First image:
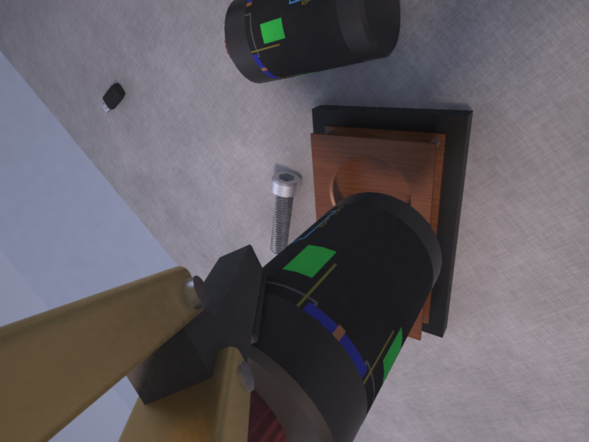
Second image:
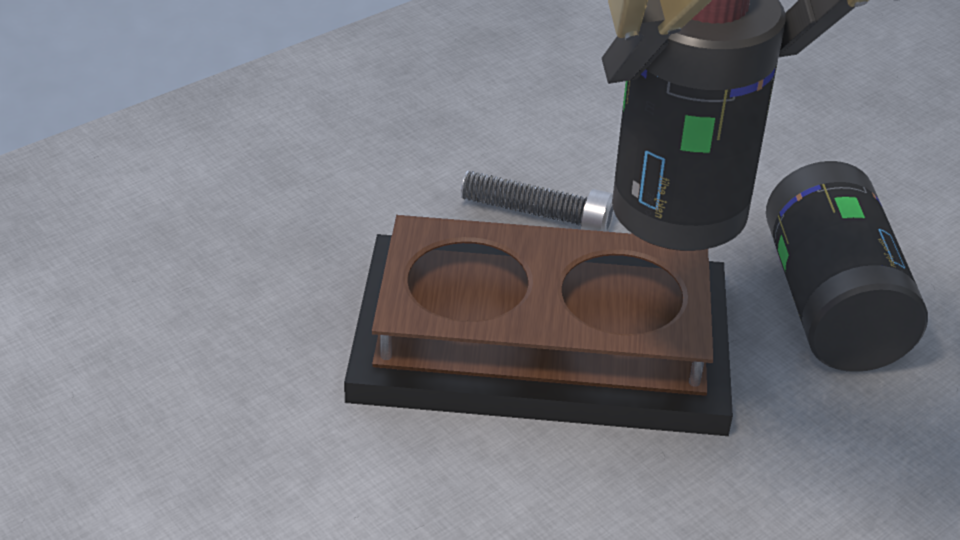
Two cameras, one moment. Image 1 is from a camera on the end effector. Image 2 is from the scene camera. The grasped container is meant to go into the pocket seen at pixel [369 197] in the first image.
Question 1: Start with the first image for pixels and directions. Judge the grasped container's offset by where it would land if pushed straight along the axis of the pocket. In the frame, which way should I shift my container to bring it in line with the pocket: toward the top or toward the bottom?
bottom
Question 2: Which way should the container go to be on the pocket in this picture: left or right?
left
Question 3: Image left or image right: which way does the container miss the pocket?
Image right
